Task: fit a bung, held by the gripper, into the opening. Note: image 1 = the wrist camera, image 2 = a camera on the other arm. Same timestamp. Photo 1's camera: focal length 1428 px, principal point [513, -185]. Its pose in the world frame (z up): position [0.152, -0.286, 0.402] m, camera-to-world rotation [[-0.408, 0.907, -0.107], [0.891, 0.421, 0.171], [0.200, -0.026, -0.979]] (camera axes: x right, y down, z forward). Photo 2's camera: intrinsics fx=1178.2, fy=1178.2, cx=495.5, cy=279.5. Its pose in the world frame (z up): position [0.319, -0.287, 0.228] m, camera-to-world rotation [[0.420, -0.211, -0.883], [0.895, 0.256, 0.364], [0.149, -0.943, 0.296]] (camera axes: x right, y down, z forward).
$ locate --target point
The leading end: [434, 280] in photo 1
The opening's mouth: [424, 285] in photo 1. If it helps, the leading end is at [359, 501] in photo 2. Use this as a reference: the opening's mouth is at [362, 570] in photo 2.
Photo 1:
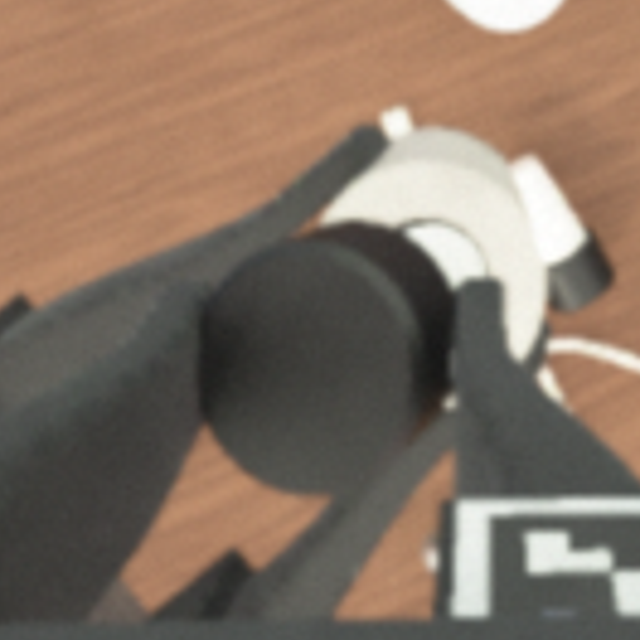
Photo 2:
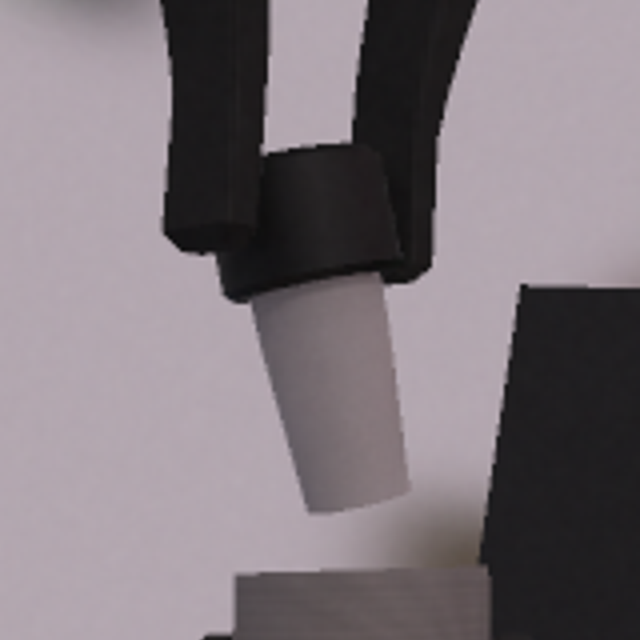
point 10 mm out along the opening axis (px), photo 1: [422, 303]
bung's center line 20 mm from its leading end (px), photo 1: [378, 319]
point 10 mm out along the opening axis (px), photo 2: [362, 480]
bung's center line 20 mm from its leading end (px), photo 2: [324, 333]
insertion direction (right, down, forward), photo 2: [0.03, 0.97, -0.24]
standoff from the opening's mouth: 7.7 mm
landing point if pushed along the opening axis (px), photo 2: [359, 570]
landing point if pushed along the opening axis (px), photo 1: [435, 267]
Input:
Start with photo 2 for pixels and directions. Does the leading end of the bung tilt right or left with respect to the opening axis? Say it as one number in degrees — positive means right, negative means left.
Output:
11
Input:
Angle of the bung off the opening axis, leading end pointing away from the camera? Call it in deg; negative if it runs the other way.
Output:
10
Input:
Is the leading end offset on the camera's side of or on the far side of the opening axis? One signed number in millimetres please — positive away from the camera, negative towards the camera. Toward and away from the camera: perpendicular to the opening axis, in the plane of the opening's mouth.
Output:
2.3
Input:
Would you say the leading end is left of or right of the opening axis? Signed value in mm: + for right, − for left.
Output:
-0.4
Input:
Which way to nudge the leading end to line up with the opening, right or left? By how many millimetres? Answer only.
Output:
0.4 mm right
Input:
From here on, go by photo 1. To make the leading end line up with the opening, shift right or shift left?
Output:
left
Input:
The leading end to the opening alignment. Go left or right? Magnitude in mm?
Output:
1.3 mm left
